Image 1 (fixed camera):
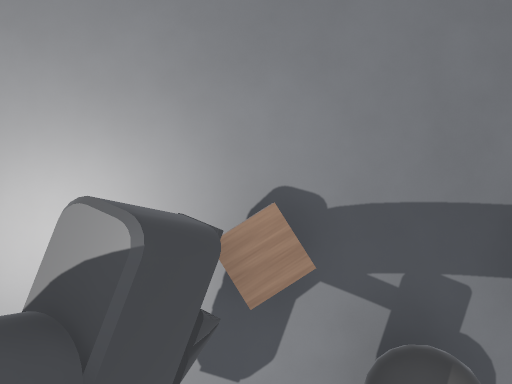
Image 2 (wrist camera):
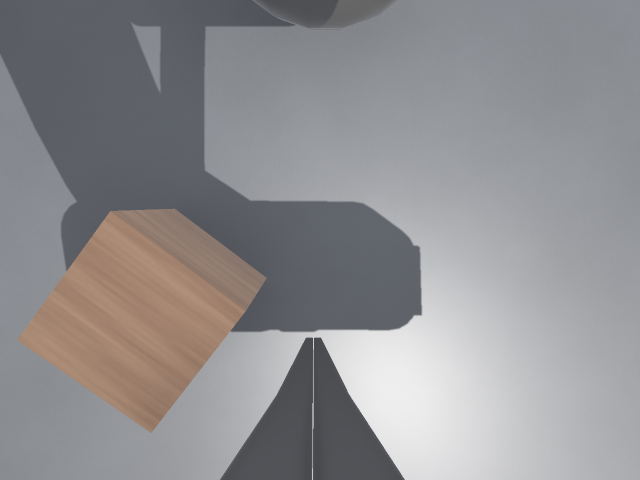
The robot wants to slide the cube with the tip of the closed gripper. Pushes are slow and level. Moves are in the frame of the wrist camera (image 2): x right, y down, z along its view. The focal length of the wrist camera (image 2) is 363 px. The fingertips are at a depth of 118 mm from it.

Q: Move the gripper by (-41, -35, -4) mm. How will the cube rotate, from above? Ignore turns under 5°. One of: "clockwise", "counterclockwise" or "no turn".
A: counterclockwise

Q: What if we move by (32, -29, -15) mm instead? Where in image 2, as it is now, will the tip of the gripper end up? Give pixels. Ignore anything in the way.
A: (423, 266)
